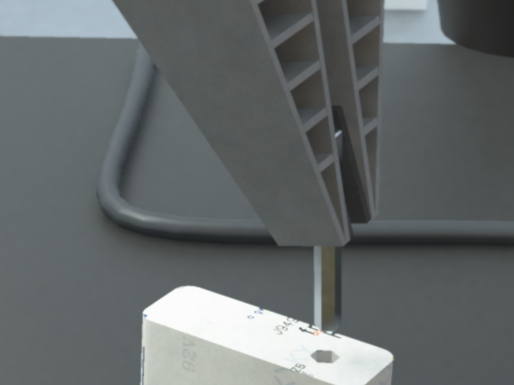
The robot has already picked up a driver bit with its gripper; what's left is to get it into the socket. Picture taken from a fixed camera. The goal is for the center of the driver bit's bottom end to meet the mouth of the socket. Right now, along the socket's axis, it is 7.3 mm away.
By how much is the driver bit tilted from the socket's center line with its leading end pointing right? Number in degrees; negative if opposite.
4
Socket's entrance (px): [324, 356]
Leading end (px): [328, 326]
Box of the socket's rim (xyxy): [310, 349, 339, 363]
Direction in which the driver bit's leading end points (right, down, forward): [0.05, 0.90, 0.43]
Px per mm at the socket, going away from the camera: 2.4
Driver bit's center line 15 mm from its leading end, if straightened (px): [332, 259]
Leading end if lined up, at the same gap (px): [327, 324]
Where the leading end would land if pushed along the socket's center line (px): [325, 358]
